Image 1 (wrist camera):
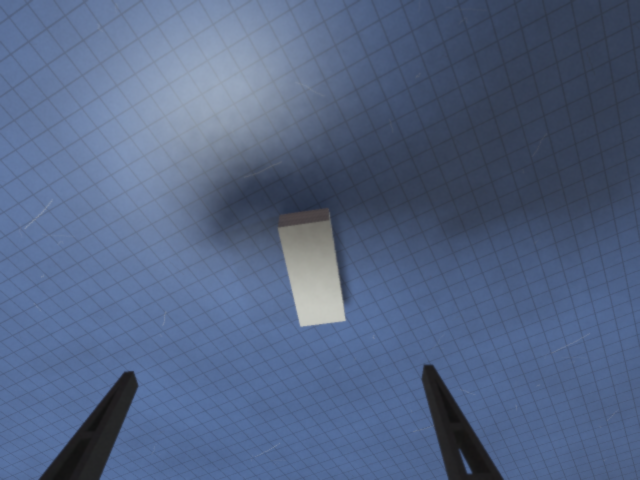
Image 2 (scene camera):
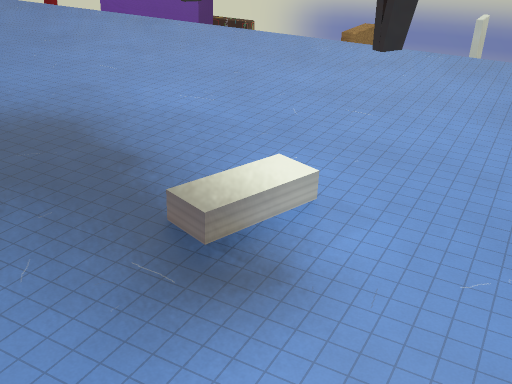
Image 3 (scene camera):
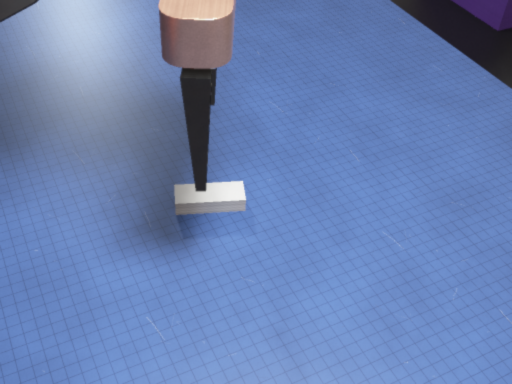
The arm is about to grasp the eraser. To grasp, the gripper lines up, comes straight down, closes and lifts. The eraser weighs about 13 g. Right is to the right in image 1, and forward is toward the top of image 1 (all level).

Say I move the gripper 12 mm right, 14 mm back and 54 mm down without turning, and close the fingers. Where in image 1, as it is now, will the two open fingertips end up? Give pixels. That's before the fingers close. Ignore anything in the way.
[210, 308] and [419, 304]

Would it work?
No.
